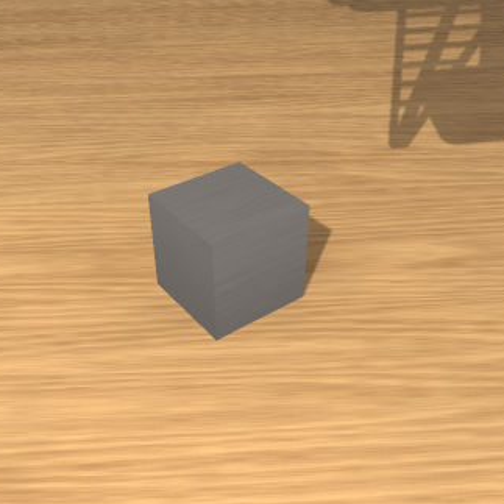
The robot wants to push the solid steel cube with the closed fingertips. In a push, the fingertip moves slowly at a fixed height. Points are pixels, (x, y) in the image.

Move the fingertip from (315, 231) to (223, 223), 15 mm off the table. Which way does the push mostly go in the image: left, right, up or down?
left

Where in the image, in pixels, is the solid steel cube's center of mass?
(228, 247)

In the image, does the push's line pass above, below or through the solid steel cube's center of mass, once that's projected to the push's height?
Above it

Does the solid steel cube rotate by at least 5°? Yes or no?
Yes
